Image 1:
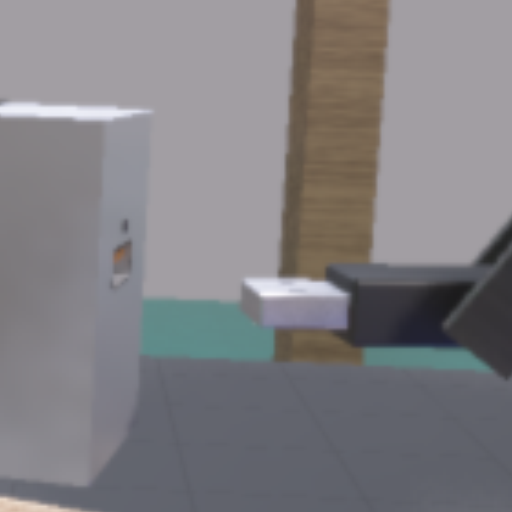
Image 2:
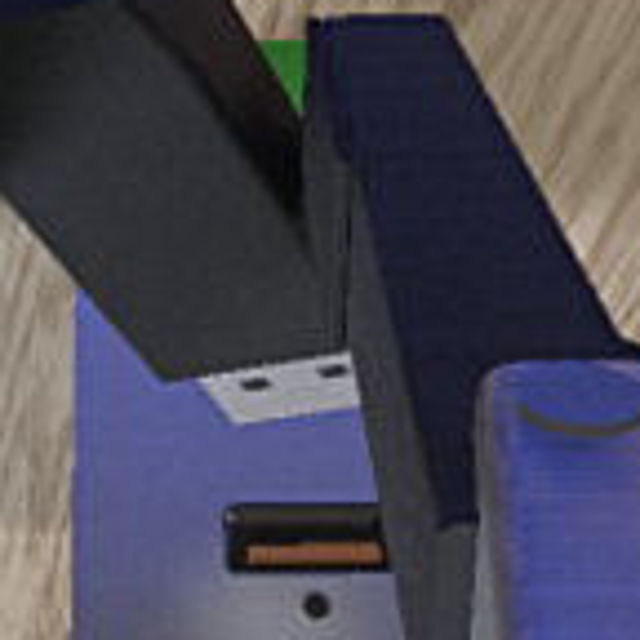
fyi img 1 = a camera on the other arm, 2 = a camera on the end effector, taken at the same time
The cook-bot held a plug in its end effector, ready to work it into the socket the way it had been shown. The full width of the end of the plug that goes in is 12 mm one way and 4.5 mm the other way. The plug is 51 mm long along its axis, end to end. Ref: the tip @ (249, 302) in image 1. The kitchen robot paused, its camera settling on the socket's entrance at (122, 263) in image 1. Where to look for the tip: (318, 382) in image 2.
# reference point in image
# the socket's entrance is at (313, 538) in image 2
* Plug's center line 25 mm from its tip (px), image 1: (431, 305)
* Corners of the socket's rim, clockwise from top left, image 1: (114, 251), (131, 240), (129, 275), (112, 288)
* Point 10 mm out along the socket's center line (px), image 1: (194, 269)
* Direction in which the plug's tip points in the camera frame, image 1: [-1.00, -0.02, -0.06]
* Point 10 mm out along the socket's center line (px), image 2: (317, 483)
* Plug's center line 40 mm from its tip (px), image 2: (99, 75)
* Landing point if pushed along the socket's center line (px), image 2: (311, 488)
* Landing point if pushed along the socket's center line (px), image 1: (120, 292)
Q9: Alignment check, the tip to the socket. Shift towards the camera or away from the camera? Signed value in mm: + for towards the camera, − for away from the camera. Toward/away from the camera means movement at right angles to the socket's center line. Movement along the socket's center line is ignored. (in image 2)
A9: 4.0
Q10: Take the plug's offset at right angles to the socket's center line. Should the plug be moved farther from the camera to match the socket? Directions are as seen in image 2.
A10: No
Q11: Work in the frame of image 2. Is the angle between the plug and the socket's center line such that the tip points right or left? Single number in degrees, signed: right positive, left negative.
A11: 18
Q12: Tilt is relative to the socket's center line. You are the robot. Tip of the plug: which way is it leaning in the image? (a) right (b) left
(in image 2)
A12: a
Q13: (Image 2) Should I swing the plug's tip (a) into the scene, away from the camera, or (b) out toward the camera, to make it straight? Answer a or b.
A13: b
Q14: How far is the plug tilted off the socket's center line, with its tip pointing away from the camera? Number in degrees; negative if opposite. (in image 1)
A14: -18
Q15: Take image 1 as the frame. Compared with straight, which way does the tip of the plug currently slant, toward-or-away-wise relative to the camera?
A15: Toward the camera
